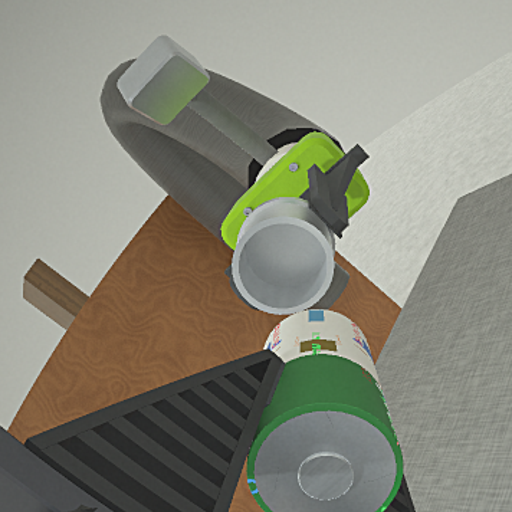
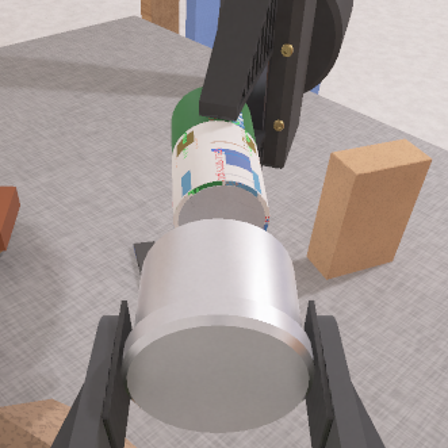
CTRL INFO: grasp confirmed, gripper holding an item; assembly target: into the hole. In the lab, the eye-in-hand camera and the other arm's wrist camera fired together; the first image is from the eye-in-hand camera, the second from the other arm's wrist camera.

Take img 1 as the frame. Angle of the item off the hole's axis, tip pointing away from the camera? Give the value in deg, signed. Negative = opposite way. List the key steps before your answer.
If it were straight, the item would be seen about 28° from end-on
It's seen about 23° from end-on
Its rear end leans 28 - 23 = 5° towards the camera, so its tip points away from the camera
Answer: 5

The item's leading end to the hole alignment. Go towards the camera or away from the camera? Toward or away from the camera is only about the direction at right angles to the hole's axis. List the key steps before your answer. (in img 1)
Img 1: tip at [316, 360], hole at [282, 267]
Img 2: tip at [221, 222], hole at [217, 281]
Let g be the gap along the axis, d the offset away from img 1's camera, and s the offset to the right in img 1
s ≈ 12.8 mm
In img 1 it looks 26.6 mm out along the axis: 0.31 g + 0.95 d - 0.09 s = 26.6
In img 2 it looks 20.0 mm out along the axis: 0.68 g - 0.49 d - 0.54 s = 20.0
Solving: g = 49.1 mm, d = 13.2 mm
Answer: Towards

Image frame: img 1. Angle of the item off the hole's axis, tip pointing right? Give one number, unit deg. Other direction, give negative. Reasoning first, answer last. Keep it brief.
Tip at [316, 360]
50 mm back along its center line: [323, 446]
If it were straight, that would be at [321, 462]
The difference has a component of 0.6 px right
At about 4.4 px/mm, that's 0.6 / 4.4 = 0.1 mm
Its rear end leans asin(0.1 / 50) = 0° that way
Answer: 0
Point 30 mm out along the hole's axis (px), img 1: [278, 295]
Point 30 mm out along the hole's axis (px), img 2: [217, 210]
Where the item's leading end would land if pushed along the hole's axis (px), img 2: [222, 329]
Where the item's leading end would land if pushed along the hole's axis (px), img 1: [314, 301]
